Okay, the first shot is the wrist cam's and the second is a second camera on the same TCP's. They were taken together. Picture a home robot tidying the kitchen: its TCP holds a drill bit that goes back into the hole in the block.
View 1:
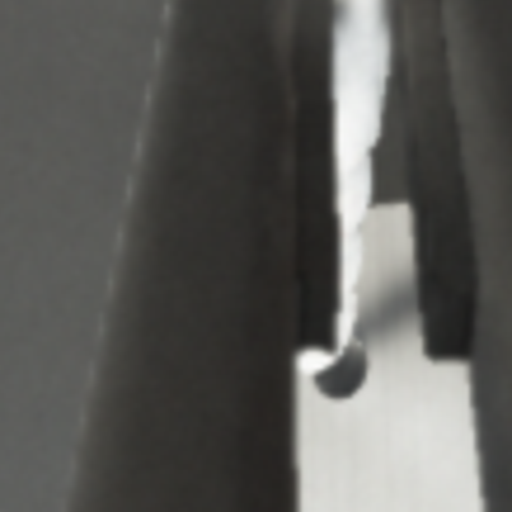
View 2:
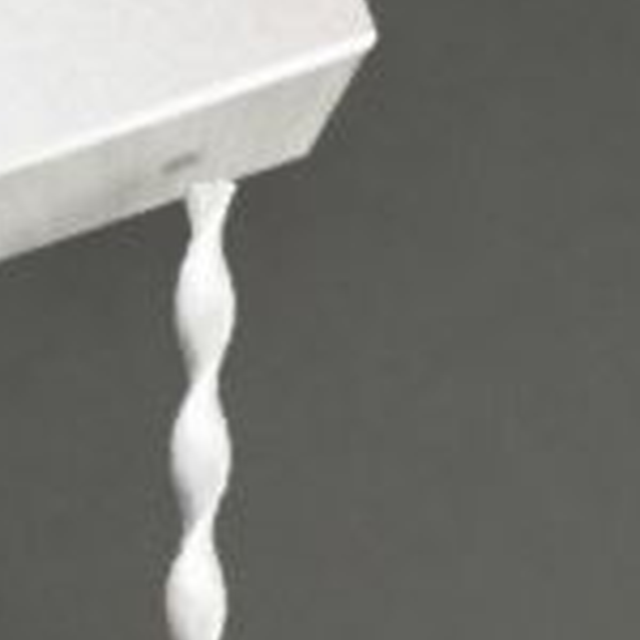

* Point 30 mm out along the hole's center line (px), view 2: x=358, y=638
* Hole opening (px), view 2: x=188, y=160
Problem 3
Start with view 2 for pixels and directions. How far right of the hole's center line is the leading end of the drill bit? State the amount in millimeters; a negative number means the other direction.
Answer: 0.6
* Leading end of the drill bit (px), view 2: x=208, y=185
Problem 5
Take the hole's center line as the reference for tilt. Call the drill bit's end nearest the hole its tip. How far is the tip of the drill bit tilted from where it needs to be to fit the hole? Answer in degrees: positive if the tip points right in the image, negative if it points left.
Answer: +21°
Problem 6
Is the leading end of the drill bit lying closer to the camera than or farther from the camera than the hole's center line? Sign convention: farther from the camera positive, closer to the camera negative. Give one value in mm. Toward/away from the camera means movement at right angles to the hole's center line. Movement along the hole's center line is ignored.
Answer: 0.3
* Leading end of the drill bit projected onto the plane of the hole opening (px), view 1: x=331, y=364
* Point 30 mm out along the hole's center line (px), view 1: x=185, y=176
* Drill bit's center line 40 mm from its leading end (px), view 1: x=358, y=39
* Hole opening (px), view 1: x=339, y=366
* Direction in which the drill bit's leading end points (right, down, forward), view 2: [0.04, -1.00, 0.04]
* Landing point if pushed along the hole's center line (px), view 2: x=198, y=158
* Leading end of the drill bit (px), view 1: x=323, y=354
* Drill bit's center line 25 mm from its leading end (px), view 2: x=194, y=602
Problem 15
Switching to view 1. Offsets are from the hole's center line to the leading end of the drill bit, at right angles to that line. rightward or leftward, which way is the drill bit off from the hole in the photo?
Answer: leftward
